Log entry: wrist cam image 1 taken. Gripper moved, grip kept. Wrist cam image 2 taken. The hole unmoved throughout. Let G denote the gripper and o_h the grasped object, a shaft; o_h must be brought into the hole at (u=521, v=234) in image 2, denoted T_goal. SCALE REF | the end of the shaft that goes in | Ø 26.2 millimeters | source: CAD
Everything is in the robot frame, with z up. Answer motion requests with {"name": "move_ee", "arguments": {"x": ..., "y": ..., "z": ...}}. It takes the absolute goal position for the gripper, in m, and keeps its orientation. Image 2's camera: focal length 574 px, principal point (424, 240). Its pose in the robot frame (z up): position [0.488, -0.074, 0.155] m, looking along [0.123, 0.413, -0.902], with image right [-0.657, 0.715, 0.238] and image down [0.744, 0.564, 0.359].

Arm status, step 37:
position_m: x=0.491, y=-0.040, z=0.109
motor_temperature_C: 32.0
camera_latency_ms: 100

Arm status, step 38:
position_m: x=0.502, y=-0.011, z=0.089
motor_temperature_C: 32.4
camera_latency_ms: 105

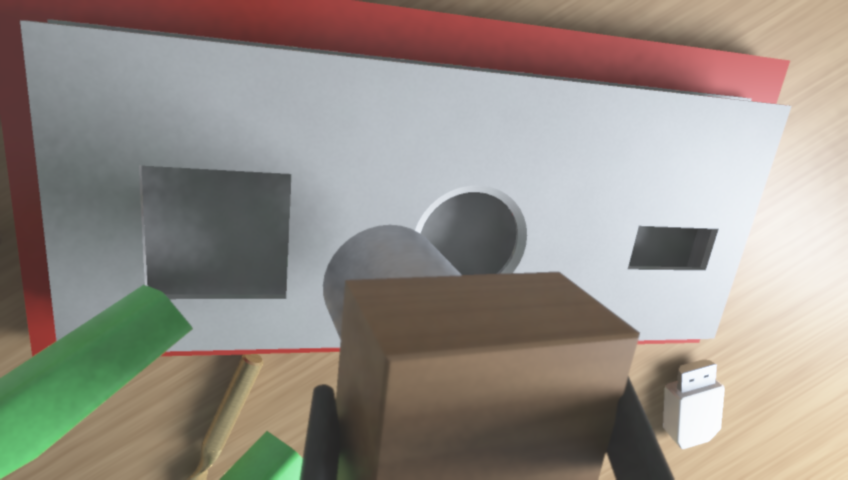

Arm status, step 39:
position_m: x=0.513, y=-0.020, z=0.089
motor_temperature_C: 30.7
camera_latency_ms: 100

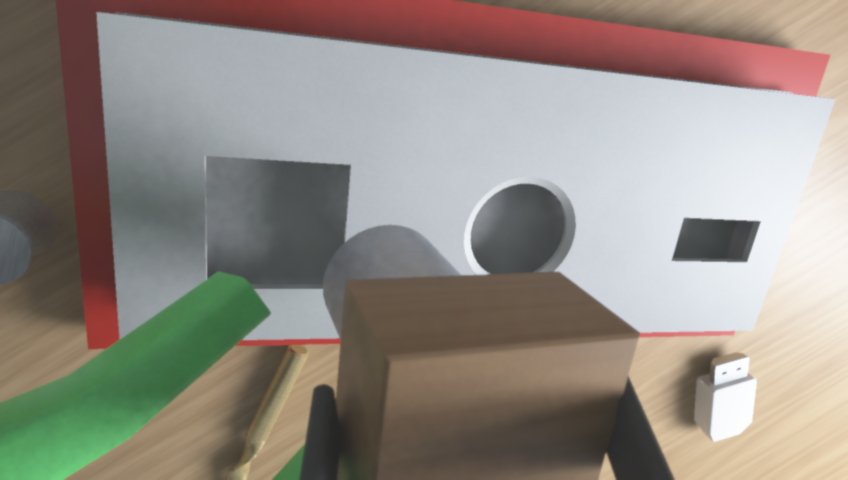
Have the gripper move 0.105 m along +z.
{"name": "move_ee", "arguments": {"x": 0.513, "y": -0.020, "z": 0.194}}
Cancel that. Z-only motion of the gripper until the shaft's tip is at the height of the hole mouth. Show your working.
Now at x=0.513, y=-0.020, z=0.089
Move by x=0.000, y=0.000, z=-0.018
x: 0.513 + 0.000 = 0.513
y: -0.020 + 0.000 = -0.020
z: 0.089 - 0.018 = 0.071
=> {"name": "move_ee", "arguments": {"x": 0.513, "y": -0.020, "z": 0.071}}
